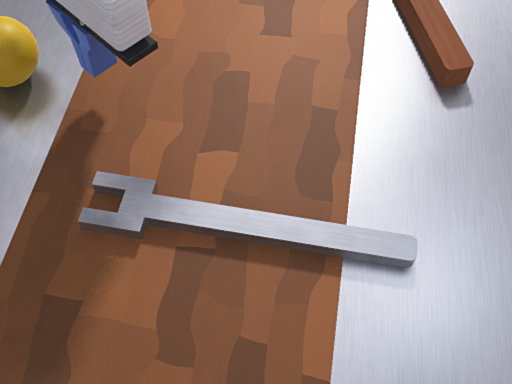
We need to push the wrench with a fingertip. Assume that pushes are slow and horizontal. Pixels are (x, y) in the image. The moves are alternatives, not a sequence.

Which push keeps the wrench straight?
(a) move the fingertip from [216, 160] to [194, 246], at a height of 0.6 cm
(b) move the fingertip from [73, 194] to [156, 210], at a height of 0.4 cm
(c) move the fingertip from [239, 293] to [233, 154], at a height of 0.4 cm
(b)

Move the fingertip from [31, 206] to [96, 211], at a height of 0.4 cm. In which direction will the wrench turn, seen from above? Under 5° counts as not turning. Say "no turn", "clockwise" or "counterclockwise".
no turn

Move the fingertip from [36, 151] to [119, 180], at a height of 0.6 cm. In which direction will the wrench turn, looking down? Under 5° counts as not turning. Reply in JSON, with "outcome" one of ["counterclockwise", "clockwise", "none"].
{"outcome": "none"}

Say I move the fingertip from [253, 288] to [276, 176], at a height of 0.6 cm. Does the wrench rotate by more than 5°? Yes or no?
Yes

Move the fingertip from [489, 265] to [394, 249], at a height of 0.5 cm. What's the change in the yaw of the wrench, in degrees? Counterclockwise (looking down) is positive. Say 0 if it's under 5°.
0

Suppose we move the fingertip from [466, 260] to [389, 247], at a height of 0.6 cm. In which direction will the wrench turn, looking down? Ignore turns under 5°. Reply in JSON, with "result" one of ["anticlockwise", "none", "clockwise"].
{"result": "none"}

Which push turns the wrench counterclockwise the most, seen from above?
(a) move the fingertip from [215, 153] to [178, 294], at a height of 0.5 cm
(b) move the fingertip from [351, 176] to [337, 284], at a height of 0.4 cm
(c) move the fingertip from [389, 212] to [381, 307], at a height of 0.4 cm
(a)
